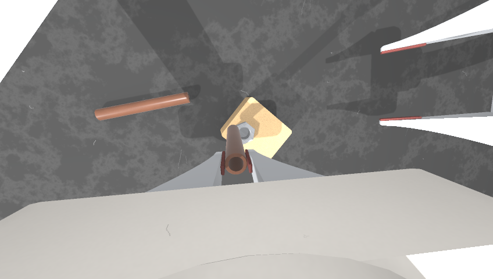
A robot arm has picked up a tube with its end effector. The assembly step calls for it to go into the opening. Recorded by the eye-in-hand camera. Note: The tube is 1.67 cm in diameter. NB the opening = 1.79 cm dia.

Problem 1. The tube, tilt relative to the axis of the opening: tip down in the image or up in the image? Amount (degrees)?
1° up

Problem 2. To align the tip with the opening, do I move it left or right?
Right

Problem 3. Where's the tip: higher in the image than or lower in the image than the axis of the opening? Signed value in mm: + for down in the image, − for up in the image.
-7.2

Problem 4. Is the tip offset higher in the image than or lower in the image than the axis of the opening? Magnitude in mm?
7.2 mm higher

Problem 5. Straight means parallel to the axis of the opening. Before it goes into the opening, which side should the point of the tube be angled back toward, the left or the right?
It should be angled back toward the left.

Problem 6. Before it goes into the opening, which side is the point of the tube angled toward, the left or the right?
It's angled toward the right.

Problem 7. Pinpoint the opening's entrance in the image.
(244,133)

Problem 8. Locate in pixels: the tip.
(233,130)

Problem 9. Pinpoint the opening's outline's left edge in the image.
(238,133)

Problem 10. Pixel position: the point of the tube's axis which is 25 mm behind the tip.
(233,134)

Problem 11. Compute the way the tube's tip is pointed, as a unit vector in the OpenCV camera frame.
[-0.09, -0.23, 0.97]

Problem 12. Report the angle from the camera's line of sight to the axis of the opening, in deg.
15

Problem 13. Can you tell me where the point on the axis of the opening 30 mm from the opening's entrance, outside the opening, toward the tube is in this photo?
(248,137)

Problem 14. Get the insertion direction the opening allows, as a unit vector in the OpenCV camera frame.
[-0.18, -0.22, 0.96]

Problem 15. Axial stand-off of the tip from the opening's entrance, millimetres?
Can't tell exactly when looking along the axis: about 4 to 33 mm. A side view would help.

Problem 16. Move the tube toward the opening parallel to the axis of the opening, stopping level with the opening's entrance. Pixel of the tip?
(232,129)

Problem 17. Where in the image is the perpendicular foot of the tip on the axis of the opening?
(245,134)
